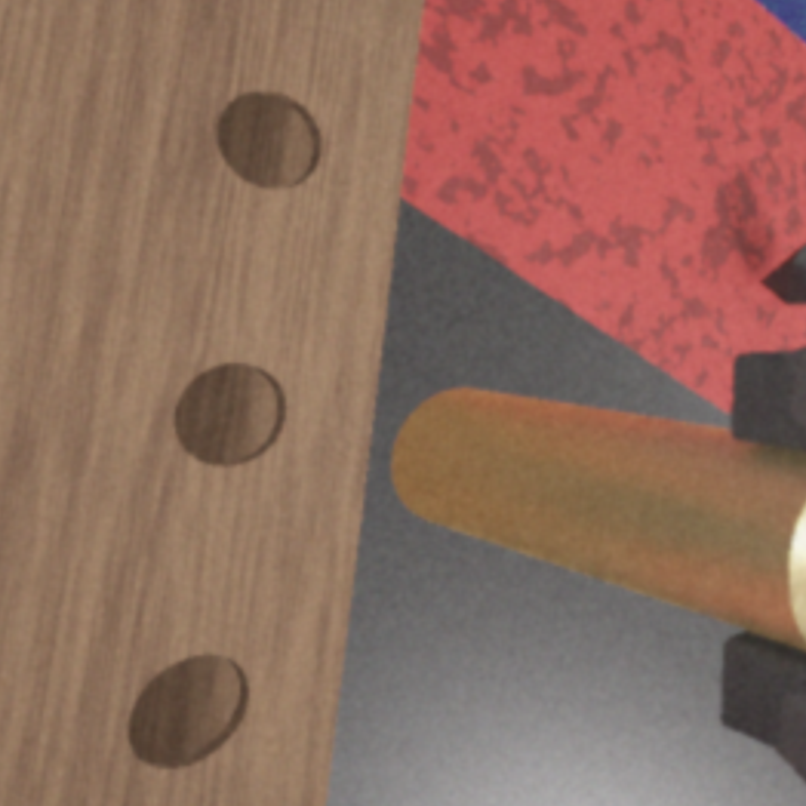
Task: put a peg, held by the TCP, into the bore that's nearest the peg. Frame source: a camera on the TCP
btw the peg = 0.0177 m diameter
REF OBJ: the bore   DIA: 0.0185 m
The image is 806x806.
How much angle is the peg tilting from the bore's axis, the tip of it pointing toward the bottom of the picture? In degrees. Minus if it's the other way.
-3
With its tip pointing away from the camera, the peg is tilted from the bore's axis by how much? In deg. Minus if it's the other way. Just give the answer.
3
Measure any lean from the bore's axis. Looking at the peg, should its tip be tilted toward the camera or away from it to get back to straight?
toward
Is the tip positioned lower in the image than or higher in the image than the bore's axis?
lower
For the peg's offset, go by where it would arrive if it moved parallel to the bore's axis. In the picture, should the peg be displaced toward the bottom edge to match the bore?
No
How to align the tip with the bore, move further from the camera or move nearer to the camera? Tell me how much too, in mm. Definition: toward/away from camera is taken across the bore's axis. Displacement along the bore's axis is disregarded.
further, 2.4 mm
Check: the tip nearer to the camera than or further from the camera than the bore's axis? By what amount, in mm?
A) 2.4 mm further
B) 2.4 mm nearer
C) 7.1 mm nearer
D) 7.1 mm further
B
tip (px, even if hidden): (450, 453)
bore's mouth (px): (232, 414)
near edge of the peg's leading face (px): (401, 447)
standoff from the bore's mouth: 71.6 mm
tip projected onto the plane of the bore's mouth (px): (216, 421)
